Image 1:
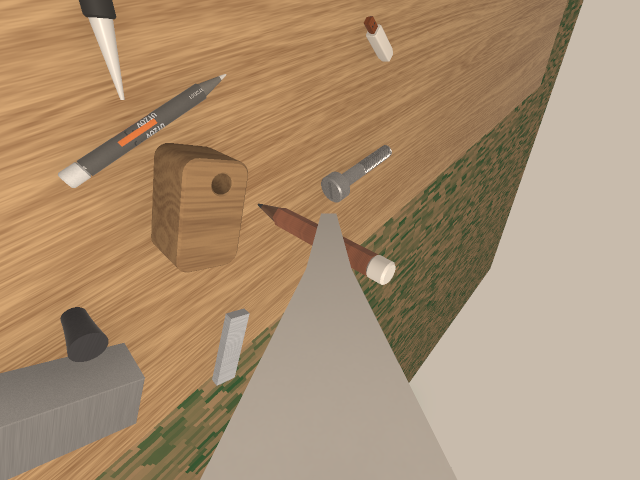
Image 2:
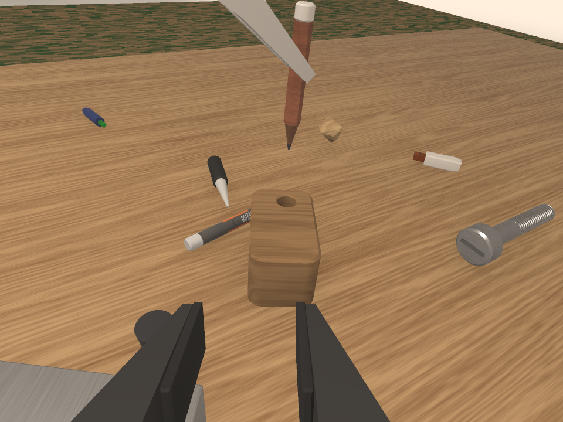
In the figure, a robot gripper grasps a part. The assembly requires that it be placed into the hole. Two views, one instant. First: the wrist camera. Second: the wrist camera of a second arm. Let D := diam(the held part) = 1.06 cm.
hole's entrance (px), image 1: x=222, y=184
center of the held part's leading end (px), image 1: x=258, y=204
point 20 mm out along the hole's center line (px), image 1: x=240, y=194
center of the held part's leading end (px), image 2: x=288, y=149
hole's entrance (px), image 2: x=286, y=200
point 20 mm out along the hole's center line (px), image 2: x=289, y=177
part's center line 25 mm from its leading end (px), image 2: x=292, y=113
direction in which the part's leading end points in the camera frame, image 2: [-0.09, 0.80, 0.59]
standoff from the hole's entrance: 41 mm
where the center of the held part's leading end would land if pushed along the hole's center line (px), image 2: x=284, y=199
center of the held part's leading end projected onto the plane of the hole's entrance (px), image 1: x=220, y=182
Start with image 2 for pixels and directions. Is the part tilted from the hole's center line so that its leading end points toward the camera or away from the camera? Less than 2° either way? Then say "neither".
neither
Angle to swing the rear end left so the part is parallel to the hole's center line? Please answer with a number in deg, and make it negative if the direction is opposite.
1
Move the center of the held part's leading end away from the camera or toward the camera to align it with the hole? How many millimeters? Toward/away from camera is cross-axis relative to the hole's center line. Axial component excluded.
toward, 1 mm
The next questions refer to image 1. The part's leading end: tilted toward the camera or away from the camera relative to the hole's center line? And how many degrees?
toward, 1°
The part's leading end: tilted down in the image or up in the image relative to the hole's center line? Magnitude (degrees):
down, 1°
